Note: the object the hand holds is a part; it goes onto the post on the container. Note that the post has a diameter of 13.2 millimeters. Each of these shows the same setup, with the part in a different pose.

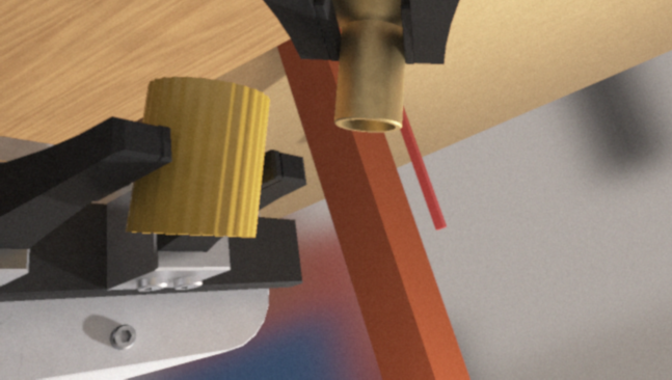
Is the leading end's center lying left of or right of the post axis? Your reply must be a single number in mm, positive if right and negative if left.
-27.1
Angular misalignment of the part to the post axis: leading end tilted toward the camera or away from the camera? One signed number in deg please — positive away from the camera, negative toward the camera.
0.0
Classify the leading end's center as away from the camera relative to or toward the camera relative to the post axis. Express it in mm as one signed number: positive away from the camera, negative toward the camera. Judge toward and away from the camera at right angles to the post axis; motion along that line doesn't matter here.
-14.1

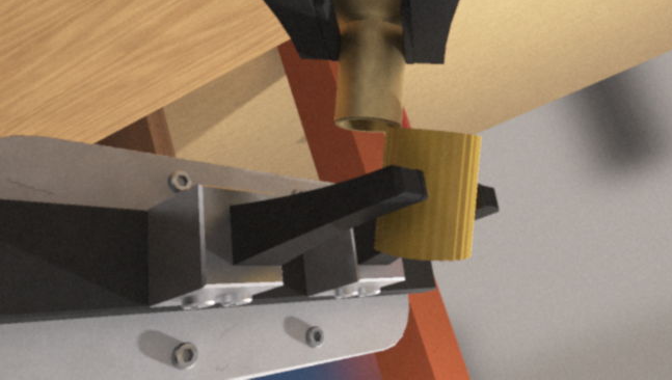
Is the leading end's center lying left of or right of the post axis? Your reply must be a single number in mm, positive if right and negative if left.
12.5
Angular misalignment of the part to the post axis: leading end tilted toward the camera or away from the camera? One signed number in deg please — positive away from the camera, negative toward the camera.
-9.3
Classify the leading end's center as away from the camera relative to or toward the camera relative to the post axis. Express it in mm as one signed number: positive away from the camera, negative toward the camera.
-5.2

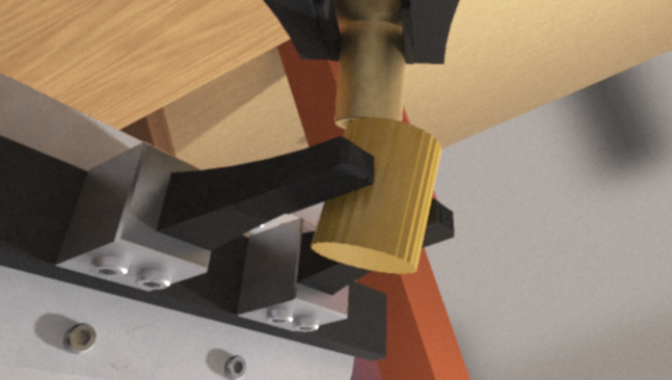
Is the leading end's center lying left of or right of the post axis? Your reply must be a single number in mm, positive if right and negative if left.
5.0
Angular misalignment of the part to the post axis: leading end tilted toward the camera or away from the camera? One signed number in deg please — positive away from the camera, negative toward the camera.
12.6
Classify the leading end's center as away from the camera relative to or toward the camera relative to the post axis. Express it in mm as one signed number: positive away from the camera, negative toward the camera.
-6.4

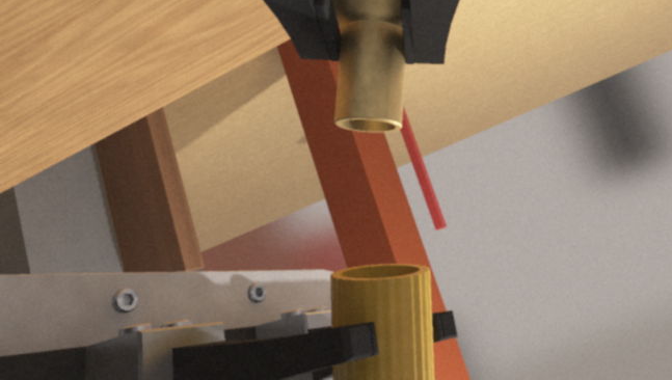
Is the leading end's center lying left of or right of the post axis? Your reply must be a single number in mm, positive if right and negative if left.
4.1
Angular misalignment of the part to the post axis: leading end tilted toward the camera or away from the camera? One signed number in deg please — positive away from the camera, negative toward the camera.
-6.1
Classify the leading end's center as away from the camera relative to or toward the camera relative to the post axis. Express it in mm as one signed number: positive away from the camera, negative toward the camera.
-2.5

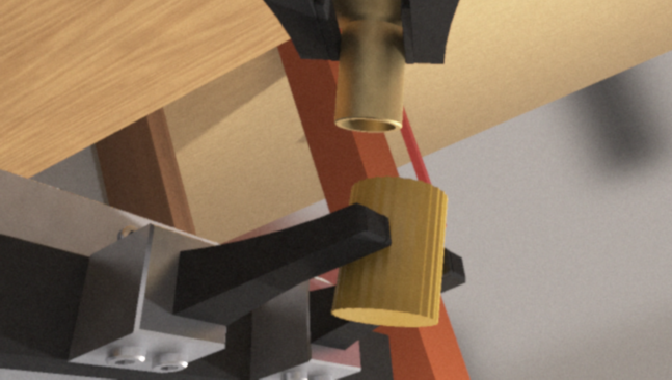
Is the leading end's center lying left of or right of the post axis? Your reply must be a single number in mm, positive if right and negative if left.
6.8
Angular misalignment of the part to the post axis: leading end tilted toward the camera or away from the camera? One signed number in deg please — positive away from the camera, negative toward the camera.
14.9
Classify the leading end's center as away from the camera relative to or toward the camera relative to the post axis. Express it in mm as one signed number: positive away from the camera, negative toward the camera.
-2.9
